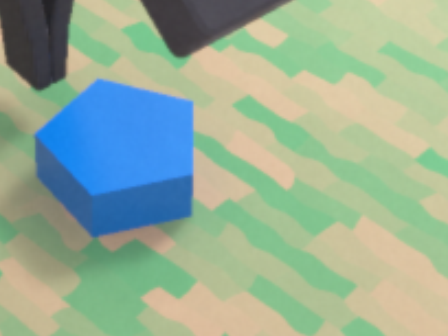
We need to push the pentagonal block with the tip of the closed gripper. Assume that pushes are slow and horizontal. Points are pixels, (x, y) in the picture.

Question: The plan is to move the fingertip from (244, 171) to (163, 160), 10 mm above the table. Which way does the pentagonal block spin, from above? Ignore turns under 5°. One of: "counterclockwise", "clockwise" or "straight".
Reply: straight

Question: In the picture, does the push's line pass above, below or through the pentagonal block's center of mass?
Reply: Through it

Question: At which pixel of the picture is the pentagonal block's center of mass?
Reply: (122, 157)

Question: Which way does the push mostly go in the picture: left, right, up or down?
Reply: left
